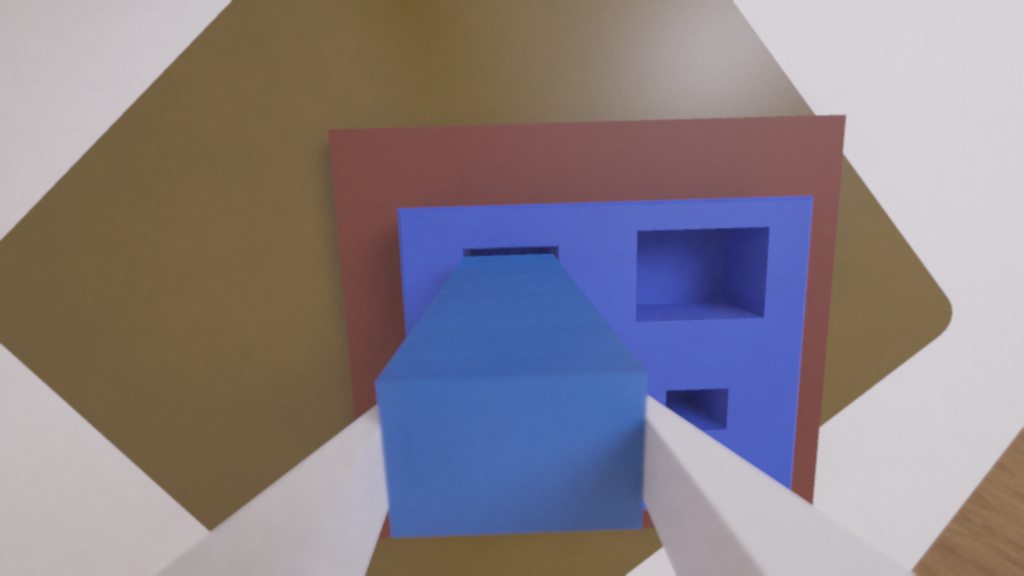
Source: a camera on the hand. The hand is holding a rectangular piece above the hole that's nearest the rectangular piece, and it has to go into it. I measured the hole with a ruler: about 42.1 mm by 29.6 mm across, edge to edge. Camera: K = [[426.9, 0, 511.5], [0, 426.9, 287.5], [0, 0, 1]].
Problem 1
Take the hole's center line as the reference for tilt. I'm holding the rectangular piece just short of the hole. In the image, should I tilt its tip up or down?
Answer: Down
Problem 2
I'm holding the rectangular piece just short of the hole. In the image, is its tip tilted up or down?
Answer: Up
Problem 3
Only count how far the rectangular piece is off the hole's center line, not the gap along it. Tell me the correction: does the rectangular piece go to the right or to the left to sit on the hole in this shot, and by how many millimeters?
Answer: To the right, 1 millimeter
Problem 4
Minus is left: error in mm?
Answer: -1 mm
